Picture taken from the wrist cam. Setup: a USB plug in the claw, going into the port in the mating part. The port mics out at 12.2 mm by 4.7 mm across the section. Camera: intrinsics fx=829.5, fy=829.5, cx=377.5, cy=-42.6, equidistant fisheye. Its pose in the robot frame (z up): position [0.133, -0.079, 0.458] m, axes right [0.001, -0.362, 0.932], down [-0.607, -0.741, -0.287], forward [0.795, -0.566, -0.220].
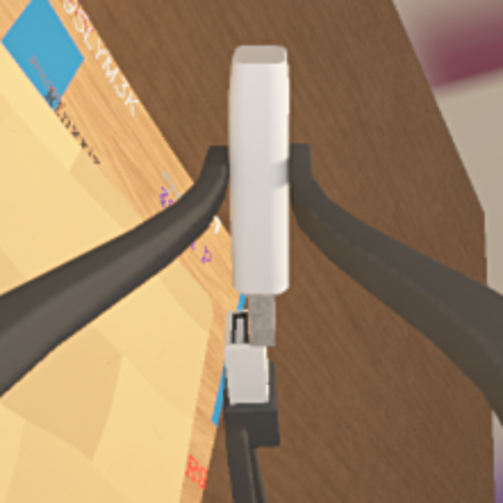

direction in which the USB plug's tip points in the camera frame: [-0.03, 1.00, 0.08]
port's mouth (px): [243, 327]
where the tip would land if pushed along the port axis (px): [263, 342]
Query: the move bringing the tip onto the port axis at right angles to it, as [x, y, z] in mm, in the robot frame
[4.5, -1.1, -5.3]
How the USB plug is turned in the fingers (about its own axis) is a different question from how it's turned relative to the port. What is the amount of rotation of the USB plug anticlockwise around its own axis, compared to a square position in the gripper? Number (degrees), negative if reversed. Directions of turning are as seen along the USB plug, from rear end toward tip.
0
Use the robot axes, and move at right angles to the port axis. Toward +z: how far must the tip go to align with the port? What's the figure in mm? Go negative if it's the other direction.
-5
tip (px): [262, 330]
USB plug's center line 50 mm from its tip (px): [259, 68]
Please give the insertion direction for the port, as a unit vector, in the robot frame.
[-0.54, -0.79, -0.29]
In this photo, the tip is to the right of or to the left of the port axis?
right
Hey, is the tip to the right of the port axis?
yes
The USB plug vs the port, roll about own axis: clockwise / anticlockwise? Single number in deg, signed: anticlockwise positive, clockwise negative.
-2
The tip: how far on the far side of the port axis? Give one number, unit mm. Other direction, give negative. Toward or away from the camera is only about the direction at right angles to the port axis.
-6
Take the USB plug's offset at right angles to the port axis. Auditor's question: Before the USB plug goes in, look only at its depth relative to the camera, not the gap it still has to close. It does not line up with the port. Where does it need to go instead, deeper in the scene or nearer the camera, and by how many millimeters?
Deeper in the scene, 6 mm
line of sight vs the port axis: 60°
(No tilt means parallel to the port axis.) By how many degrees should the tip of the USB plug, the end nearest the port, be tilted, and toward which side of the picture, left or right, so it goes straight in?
3° to the right
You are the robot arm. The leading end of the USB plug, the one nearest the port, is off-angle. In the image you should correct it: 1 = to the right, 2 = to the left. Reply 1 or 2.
1
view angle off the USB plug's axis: 60°
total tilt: 3°
